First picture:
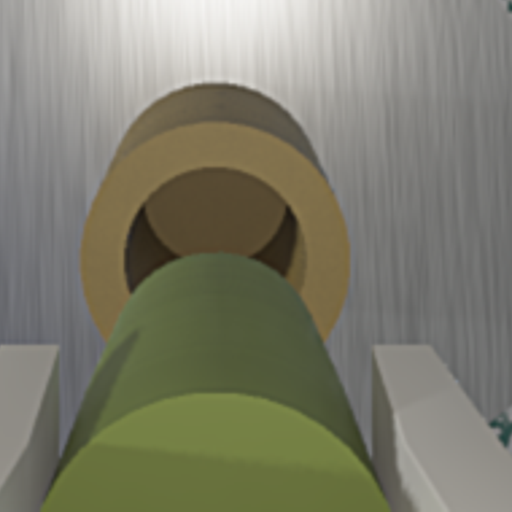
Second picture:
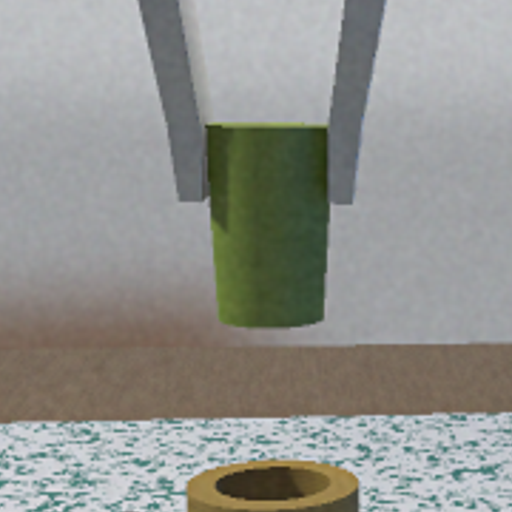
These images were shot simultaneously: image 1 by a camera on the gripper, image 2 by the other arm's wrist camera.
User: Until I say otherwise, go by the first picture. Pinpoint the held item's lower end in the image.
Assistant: x=215, y=360
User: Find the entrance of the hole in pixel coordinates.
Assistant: x=215, y=259
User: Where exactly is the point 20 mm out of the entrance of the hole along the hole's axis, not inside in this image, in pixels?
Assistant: x=215, y=304
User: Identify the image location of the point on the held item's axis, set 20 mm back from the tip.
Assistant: x=215, y=441
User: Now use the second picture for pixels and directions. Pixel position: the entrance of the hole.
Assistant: x=273, y=483
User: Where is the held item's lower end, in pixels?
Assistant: x=271, y=319
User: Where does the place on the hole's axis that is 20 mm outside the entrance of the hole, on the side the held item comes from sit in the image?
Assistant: x=272, y=399
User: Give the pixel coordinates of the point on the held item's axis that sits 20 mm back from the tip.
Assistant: x=270, y=231
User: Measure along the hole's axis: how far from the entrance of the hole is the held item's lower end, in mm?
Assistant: 38.7 mm
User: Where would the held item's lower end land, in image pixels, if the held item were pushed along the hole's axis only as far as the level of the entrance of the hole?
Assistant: x=273, y=483
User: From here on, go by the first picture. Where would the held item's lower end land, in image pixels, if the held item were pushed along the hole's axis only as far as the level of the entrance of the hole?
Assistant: x=215, y=259
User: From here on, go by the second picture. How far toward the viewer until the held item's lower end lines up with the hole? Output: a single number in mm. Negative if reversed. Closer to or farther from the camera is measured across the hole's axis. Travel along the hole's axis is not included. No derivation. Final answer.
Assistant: 0.0
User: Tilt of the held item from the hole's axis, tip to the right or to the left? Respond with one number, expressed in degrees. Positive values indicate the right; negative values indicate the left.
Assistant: 0
